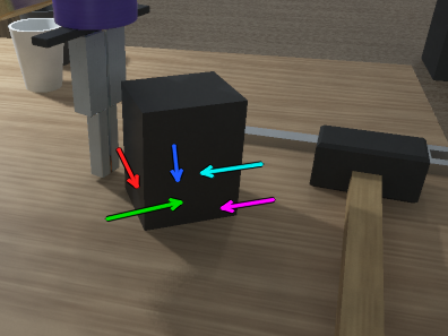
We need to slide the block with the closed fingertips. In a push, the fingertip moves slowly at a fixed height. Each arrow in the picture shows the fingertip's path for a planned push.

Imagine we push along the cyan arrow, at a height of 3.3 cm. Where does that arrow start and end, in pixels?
From [261, 164] to [202, 172]

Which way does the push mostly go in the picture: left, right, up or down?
left

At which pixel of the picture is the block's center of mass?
[179, 149]

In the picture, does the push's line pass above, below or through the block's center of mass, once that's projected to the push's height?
Below it

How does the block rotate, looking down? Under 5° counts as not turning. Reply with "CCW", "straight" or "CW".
CW
